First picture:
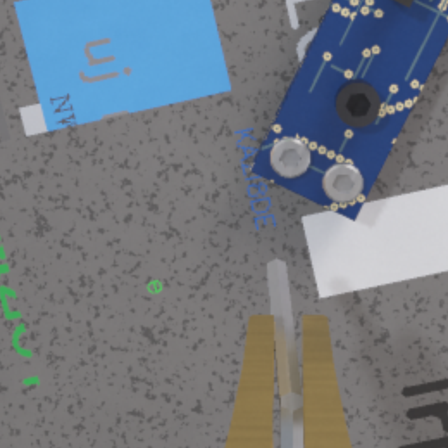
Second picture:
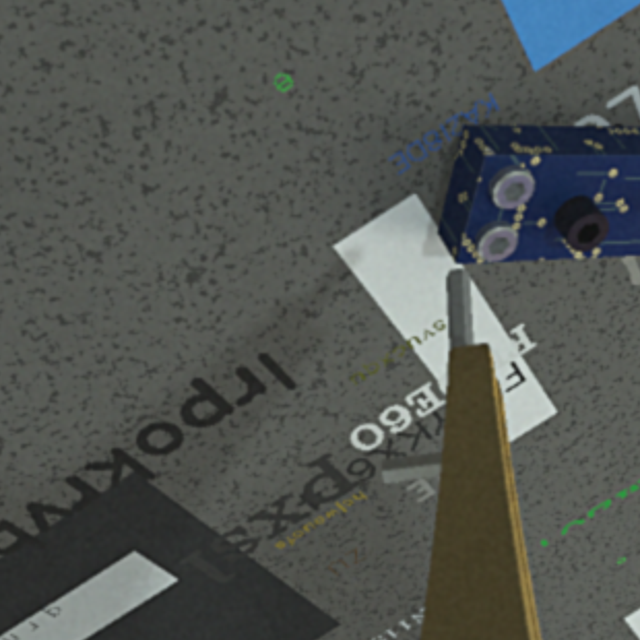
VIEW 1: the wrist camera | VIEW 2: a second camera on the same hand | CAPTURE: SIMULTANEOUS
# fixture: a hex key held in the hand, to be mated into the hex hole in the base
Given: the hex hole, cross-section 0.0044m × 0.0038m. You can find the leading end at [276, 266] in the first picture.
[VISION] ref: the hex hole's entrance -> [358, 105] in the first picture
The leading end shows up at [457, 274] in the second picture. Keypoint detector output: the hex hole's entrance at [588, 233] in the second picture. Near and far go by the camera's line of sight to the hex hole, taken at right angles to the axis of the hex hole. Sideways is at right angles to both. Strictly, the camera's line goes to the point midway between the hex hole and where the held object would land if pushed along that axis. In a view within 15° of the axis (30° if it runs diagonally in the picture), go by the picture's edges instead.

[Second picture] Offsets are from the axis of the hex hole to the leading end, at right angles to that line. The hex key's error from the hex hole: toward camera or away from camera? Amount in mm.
Toward camera, 20 mm.
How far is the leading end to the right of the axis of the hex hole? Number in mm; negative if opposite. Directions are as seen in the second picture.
-20
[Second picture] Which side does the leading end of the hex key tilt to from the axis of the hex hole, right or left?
right
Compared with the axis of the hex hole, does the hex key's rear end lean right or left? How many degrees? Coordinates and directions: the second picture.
21° left
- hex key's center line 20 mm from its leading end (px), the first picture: [285, 352]
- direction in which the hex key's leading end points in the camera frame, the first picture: [-0.08, -0.47, 0.88]
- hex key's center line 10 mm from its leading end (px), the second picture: [460, 329]
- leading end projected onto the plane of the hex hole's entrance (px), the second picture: [431, 231]
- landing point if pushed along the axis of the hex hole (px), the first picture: [277, 247]
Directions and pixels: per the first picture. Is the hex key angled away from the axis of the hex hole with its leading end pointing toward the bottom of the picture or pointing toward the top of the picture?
up
